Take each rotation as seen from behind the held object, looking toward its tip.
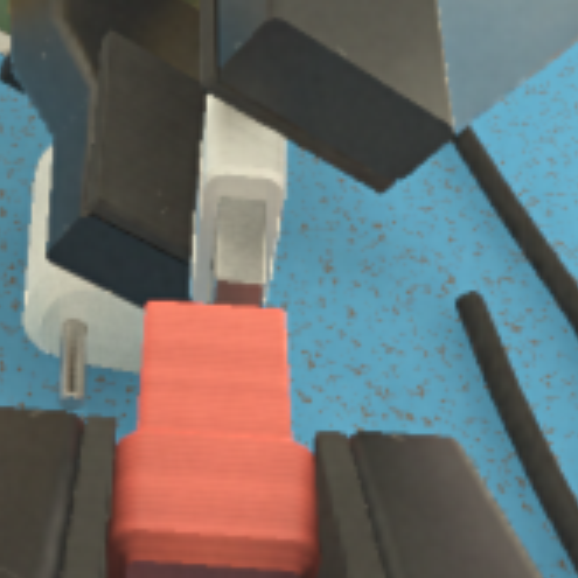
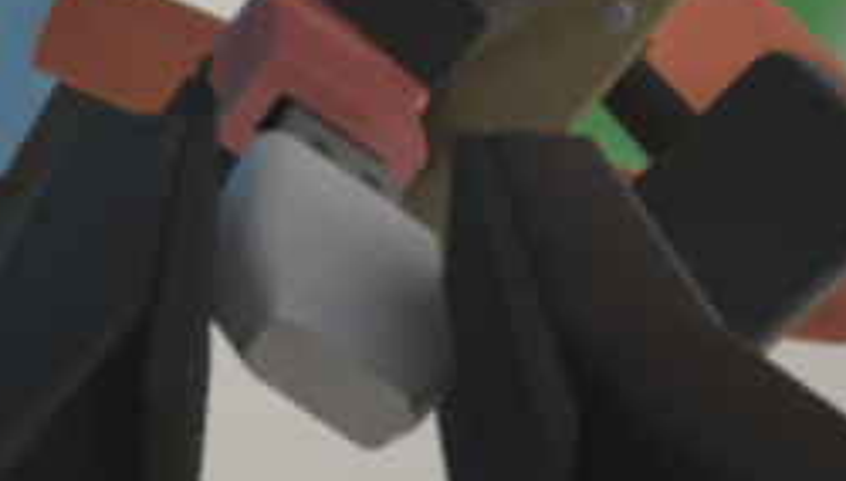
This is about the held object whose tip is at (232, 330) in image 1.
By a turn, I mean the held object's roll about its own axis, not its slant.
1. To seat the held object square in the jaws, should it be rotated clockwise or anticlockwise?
anticlockwise
